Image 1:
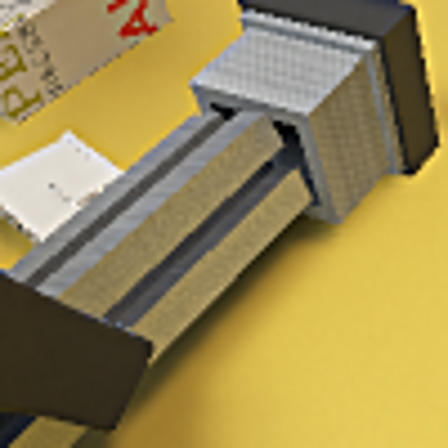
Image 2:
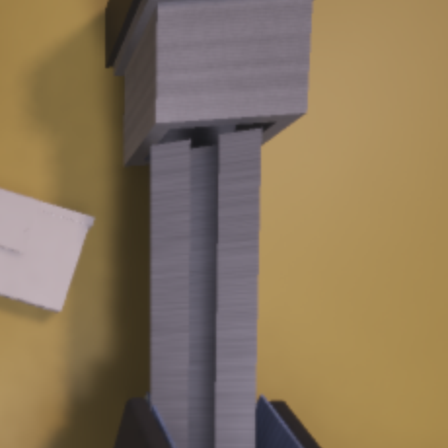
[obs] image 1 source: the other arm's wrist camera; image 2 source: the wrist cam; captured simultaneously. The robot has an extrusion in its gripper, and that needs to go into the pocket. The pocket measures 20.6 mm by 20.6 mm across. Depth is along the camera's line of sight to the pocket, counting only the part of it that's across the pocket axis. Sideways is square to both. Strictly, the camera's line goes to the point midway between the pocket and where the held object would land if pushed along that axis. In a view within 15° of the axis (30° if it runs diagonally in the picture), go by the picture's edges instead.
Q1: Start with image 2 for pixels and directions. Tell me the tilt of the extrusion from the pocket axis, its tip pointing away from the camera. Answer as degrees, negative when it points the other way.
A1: 2
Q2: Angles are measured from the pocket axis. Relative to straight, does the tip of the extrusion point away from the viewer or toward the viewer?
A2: away
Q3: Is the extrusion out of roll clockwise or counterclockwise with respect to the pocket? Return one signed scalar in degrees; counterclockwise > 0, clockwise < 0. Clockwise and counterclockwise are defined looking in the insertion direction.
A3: 16
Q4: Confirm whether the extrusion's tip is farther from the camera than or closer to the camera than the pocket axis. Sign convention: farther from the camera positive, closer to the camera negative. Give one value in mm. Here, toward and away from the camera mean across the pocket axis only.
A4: -2
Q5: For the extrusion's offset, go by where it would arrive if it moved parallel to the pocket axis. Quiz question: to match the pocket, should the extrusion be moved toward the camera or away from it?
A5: Away from it
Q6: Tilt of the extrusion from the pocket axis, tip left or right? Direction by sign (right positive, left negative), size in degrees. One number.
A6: -1
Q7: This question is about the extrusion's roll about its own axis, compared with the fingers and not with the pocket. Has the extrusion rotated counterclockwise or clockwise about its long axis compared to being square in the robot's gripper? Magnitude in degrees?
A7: Counterclockwise, 22 deg
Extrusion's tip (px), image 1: x=253, y=156
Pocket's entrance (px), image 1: x=267, y=156
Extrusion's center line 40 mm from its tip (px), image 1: x=124, y=276
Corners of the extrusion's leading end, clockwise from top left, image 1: x=193, y=113, x=266, y=111, x=312, y=198, x=242, y=197
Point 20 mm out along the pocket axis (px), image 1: x=209, y=215
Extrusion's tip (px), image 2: x=202, y=154
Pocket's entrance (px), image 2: x=204, y=142
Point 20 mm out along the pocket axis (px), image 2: x=202, y=239
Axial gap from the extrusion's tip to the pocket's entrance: 3 mm
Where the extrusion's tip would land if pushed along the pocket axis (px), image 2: x=202, y=140
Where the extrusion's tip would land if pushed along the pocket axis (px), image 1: x=261, y=149
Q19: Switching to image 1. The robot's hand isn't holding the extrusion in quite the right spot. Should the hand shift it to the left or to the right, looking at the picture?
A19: It should shift it to the right.
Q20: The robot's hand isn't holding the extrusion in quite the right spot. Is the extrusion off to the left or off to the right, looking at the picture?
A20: It's off to the left.
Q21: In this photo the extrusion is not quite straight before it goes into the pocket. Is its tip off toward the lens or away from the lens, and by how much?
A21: Away from the lens, 2°
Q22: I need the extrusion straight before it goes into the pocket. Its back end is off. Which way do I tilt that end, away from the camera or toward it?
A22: Away from the camera.
